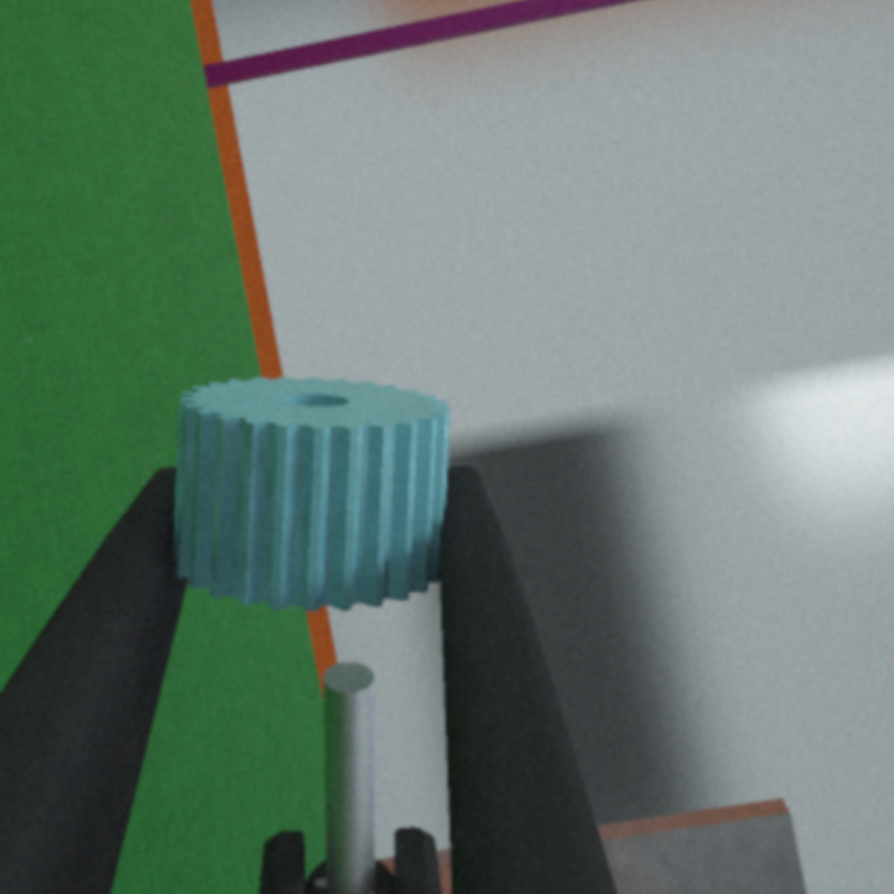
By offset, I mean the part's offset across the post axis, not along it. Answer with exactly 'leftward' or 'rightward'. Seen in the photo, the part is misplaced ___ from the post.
leftward

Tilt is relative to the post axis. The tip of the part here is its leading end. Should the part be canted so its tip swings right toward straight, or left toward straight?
Right

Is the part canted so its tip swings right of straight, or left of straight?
Left

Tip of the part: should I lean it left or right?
Right.

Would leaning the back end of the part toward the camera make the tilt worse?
No

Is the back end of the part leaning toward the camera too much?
No

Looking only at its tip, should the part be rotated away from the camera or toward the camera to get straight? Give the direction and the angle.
Away from the camera, 12°
